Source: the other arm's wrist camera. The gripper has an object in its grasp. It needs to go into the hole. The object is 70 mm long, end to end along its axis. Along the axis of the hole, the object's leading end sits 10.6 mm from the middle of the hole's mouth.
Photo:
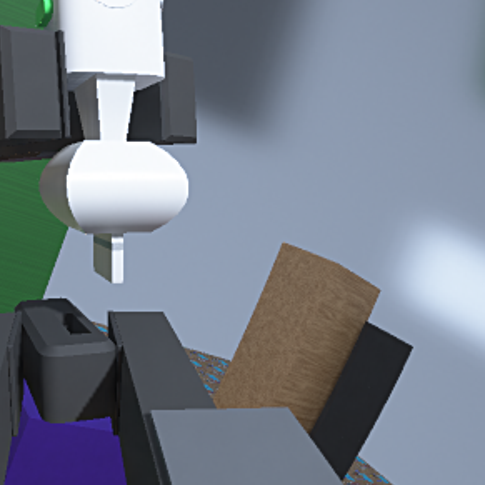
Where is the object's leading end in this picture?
(107, 277)

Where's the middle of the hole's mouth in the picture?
(71, 323)

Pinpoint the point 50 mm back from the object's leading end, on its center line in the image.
(100, 46)

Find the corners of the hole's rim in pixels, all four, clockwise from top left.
(54, 314), (72, 313), (91, 332), (71, 334)

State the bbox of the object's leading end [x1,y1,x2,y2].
[94, 271, 122, 283]

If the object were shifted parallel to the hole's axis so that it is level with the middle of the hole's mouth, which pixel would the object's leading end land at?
(107, 324)

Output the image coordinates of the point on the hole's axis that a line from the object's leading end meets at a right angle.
(70, 276)

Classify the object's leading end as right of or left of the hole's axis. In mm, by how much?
Right, 8.0 mm

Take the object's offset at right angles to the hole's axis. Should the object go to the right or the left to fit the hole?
It should go to the left.

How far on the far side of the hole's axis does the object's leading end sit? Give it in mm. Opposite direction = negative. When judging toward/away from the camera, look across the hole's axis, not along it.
-0.8

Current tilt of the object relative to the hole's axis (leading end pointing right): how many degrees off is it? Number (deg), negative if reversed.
0

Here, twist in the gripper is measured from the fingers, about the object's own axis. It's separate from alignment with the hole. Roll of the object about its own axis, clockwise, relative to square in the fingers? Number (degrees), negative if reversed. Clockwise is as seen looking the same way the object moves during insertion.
25

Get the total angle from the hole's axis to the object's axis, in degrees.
0 degrees
